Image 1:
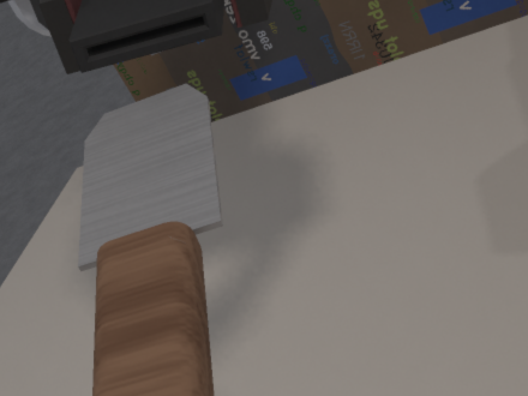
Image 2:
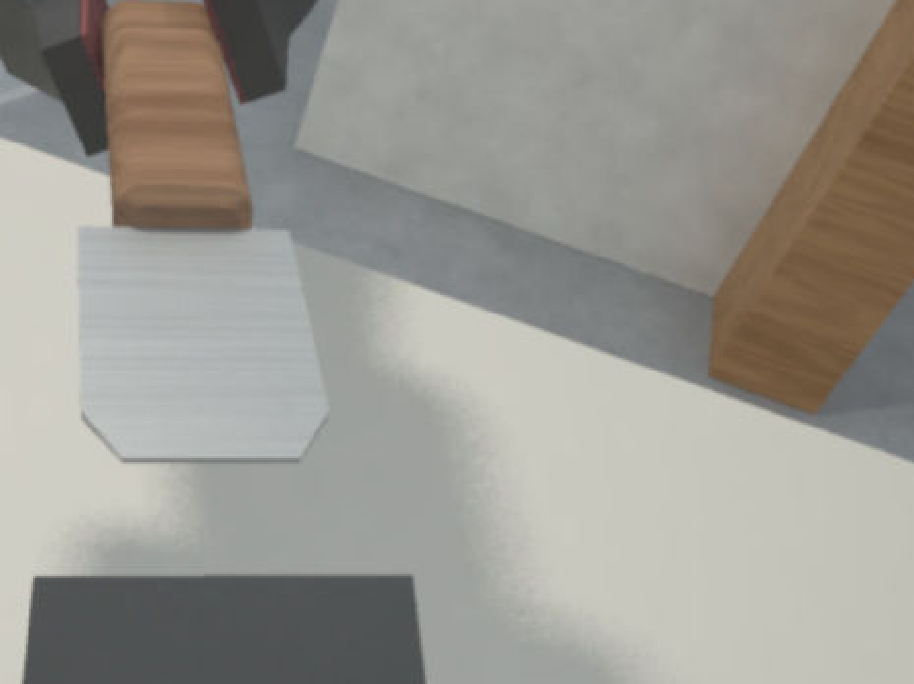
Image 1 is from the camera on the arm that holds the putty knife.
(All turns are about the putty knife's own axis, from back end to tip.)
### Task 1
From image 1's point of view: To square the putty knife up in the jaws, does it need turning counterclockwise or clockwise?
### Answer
clockwise
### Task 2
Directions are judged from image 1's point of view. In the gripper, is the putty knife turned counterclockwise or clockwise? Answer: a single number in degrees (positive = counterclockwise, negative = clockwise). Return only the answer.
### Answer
+22
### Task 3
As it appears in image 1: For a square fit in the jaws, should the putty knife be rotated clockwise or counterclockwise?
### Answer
clockwise
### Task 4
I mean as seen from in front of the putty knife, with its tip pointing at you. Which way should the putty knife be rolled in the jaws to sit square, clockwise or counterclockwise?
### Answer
counterclockwise
